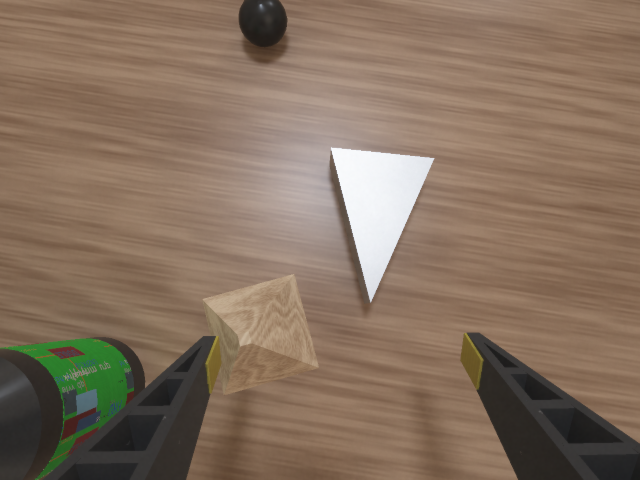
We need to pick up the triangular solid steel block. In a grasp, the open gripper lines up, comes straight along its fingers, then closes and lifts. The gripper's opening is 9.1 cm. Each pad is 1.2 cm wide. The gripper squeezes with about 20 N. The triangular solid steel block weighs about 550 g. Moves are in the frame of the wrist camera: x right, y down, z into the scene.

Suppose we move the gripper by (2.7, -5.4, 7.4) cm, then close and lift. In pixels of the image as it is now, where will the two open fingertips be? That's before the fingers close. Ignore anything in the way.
(300, 216) and (463, 215)

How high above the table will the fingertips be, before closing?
2.6 cm

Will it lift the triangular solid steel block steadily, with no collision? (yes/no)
no
